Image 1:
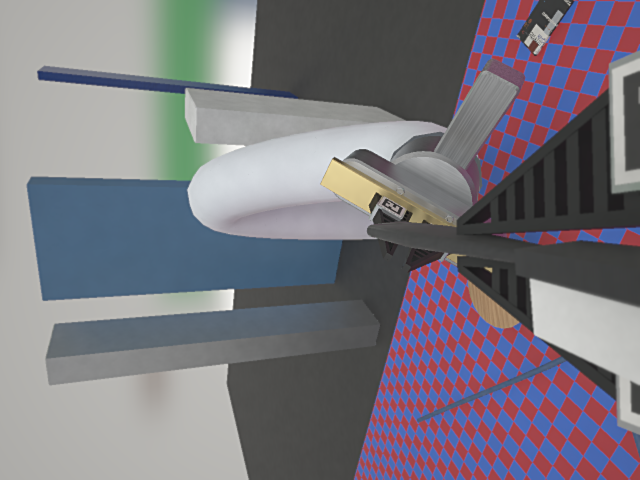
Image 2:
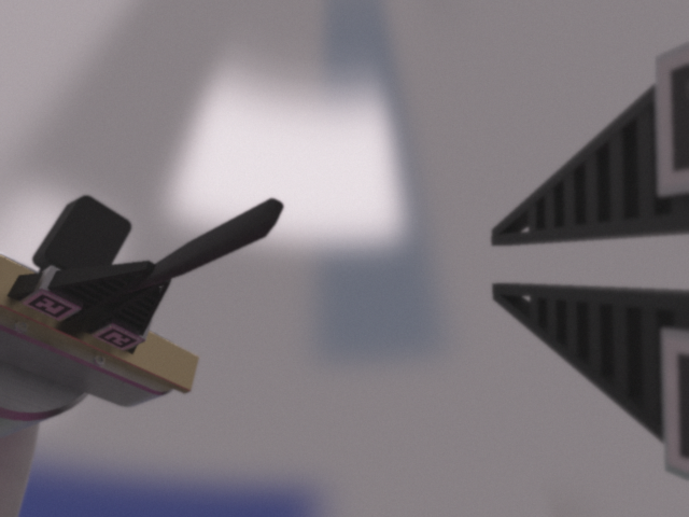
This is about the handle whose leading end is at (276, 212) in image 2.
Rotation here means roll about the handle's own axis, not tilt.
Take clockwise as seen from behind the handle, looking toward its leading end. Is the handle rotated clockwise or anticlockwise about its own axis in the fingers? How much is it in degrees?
6° anticlockwise
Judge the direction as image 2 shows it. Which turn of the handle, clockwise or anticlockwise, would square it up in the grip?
Anticlockwise
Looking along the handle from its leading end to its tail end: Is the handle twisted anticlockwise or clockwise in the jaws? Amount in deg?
6° clockwise
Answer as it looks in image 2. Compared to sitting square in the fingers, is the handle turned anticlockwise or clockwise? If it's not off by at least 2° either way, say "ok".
Clockwise
